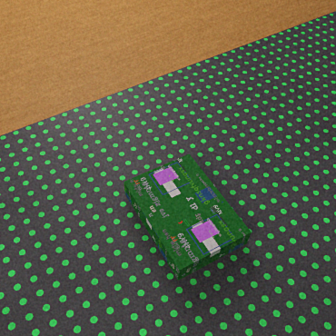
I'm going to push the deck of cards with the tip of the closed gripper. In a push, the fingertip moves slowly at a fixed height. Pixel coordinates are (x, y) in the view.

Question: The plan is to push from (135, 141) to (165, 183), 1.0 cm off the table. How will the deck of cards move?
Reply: It slides along with almost no turn.
